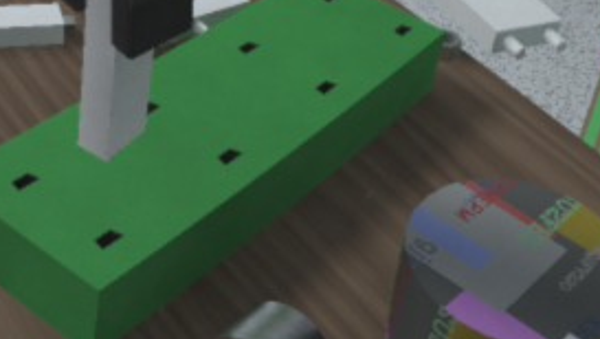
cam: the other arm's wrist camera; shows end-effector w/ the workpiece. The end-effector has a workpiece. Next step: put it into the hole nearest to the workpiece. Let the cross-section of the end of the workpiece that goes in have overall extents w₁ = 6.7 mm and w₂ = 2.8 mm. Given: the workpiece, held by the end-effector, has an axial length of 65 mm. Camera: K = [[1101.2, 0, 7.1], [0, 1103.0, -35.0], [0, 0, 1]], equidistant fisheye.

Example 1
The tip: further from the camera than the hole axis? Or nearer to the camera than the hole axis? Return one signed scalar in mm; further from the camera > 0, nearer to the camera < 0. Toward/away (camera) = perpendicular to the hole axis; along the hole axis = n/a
-1.6
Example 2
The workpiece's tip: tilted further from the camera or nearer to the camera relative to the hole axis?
Further
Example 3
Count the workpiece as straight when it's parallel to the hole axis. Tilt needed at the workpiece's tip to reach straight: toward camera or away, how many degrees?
Toward, 6°
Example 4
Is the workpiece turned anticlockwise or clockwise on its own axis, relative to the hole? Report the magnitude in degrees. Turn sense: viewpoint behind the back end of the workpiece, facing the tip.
Can't tell exactly from this view: somewhere between 21° clockwise and 9° anticlockwise. A closer look or another angle would help.
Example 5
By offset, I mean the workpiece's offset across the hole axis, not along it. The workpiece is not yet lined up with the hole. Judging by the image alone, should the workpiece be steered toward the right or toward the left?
Toward the right
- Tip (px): [110, 152]
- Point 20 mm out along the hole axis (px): [113, 179]
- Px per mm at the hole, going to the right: 3.9
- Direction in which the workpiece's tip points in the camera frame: [0.00, 0.83, 0.56]
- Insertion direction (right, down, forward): [-0.02, 0.88, 0.48]
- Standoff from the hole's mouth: 29.6 mm
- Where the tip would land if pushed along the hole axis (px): [102, 242]
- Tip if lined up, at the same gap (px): [116, 149]
